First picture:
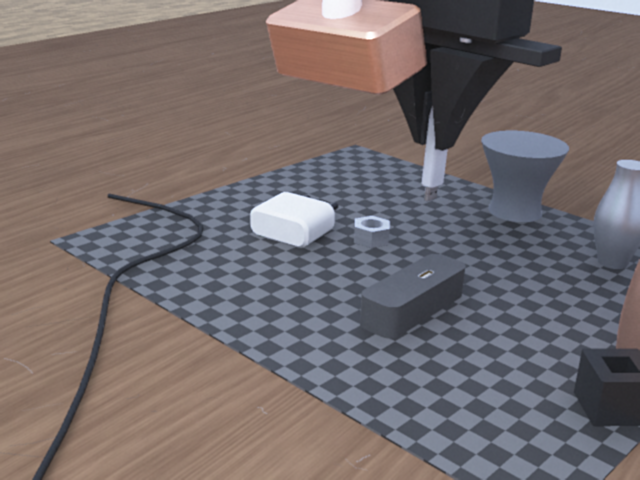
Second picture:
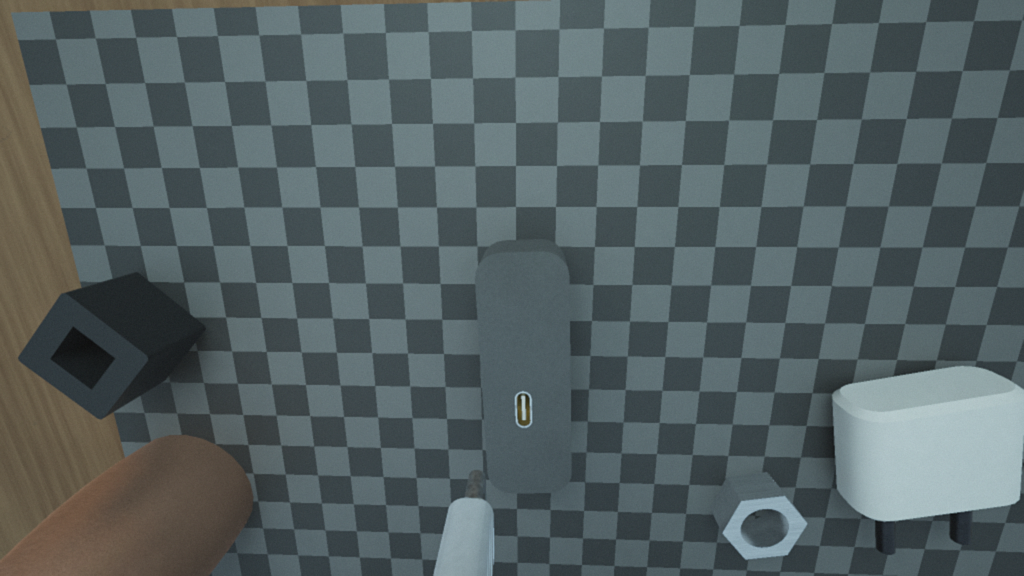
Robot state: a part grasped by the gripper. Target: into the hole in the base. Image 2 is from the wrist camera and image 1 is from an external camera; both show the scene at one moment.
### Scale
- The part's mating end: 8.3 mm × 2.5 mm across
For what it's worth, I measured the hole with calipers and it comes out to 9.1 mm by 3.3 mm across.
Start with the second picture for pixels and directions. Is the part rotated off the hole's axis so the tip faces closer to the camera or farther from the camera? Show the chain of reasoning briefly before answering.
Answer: Tip at (478, 491)
10 mm back along its center line: (469, 546)
If it were straight, that would be at (469, 544)
The difference has a component of 2.6 px farther from the camera
At about 6.29 px/mm, that's 2.6 / 6.29 = 0.4 mm
Its back end leans asin(0.4 / 10) = 2° that way, so its tip points closer to the camera
Answer: closer

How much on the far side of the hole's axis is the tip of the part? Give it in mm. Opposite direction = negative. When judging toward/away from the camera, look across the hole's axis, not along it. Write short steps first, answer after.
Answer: The second picture: tip at (478, 491), hole at (523, 409)
The first picture: tip at (430, 199), hole at (426, 274)
Let g be the gap along the axis, d the offset away from the second picture's camera, and s the offset to the right in the second picture
s ≈ -6.9 mm
In the second picture it looks 12.2 mm out along the axis: 0.5 g + 0.87 d + 0.05 s = 12.2
In the first picture it looks 33.3 mm out along the axis: 0.89 g + 0.35 d + 0.29 s = 33.3
Solving: g = 43.9 mm, d = -10.8 mm
Answer: -10.8
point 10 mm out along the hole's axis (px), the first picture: (427, 255)
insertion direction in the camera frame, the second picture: [0.05, -0.27, 0.96]
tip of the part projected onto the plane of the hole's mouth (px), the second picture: (498, 367)
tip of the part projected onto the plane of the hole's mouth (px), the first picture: (421, 285)
